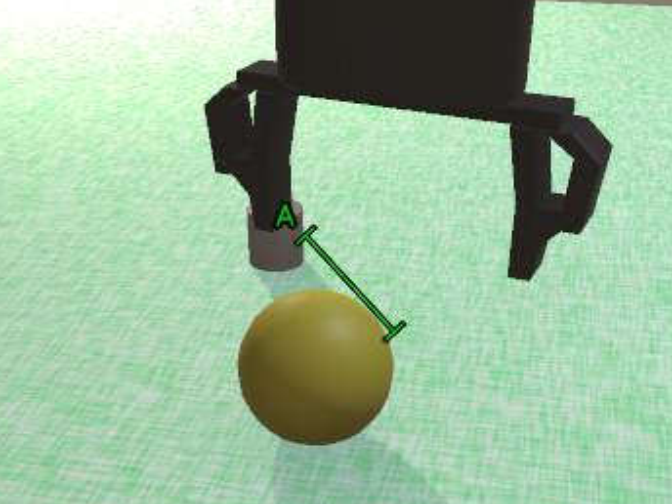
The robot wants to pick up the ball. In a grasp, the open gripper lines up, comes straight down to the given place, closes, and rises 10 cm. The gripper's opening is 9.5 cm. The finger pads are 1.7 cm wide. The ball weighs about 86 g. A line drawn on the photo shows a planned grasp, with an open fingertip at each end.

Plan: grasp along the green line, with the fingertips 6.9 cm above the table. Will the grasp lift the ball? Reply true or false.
false
